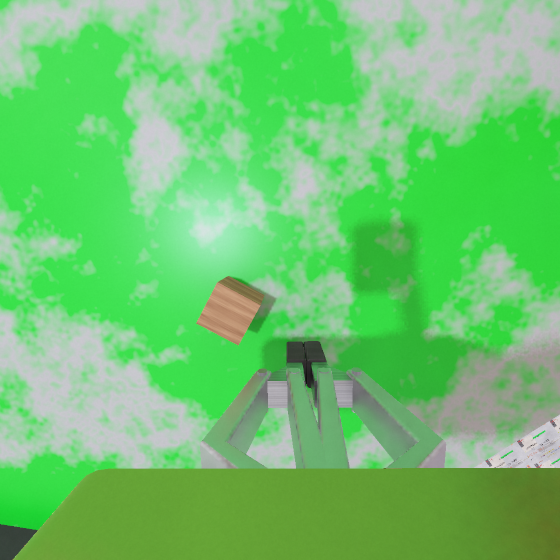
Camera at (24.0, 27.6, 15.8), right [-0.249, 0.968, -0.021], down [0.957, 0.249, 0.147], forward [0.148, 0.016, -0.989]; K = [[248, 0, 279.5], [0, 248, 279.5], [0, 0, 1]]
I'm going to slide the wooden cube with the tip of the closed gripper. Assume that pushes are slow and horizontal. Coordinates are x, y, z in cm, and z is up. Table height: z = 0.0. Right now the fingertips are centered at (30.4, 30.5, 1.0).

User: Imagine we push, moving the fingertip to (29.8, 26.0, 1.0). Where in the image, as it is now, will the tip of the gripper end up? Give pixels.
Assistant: (237, 326)

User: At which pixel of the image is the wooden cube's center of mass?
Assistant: (233, 308)

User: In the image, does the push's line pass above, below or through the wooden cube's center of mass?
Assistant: Below it

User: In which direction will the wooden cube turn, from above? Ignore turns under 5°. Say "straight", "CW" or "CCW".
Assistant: CW

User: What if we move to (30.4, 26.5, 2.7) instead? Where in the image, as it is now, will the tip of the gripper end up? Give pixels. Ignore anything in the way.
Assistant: (236, 349)
